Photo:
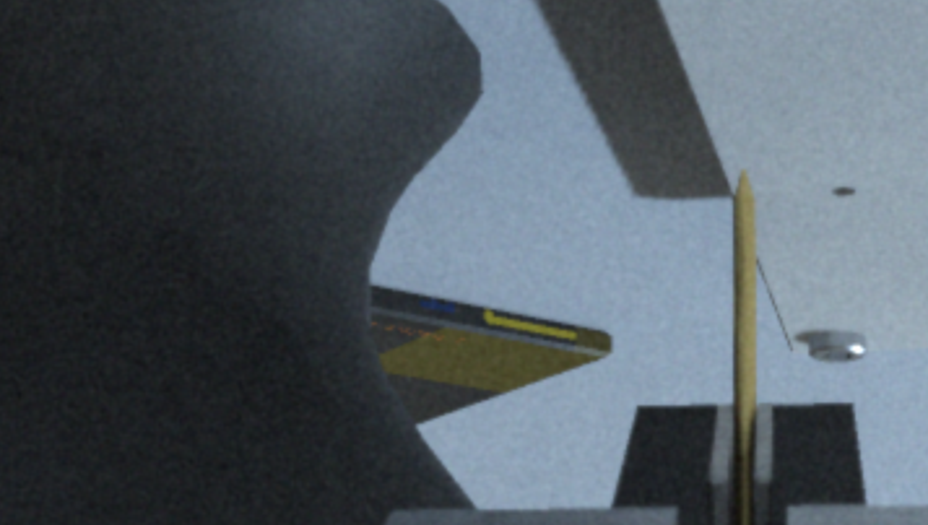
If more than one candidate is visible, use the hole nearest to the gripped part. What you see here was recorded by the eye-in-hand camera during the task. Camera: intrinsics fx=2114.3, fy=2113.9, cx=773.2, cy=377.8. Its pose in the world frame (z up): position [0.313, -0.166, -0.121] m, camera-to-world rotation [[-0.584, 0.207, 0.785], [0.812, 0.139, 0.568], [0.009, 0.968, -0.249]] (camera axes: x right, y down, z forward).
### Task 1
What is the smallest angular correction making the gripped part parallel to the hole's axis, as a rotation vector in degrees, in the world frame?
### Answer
[0, 0, 0]

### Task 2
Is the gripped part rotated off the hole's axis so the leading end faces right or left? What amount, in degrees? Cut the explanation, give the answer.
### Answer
0°

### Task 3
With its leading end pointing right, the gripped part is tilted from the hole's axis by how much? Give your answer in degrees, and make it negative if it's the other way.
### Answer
0

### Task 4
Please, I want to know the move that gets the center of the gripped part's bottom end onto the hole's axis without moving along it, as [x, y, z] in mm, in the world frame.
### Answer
[4.7, 13.5, 0.0]

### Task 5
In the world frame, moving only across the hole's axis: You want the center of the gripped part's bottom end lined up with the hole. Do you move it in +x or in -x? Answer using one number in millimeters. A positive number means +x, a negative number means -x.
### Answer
4.7

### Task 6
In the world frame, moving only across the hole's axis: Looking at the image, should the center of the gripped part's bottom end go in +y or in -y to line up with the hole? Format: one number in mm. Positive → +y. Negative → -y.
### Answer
13.5

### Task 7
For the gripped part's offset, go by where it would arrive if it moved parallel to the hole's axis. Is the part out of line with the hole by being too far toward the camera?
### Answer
Yes

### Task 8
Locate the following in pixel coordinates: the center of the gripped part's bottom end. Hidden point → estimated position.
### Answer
(743, 169)

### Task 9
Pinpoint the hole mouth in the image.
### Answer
(842, 191)

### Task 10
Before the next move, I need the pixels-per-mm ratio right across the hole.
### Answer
11.9

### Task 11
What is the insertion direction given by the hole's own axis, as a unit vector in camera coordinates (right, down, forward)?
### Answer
[-0.01, -0.97, 0.25]

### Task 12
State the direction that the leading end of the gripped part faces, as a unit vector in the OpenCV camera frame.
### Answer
[-0.01, -0.97, 0.25]

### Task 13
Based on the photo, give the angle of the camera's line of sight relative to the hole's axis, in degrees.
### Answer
71

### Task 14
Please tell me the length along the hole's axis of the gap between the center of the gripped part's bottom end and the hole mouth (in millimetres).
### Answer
2.2

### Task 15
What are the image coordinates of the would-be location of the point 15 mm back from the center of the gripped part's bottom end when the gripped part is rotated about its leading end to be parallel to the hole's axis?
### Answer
(744, 353)

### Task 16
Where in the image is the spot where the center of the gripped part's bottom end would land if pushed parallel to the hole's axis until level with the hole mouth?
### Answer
(743, 142)

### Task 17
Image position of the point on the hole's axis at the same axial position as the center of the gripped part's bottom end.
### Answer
(843, 216)
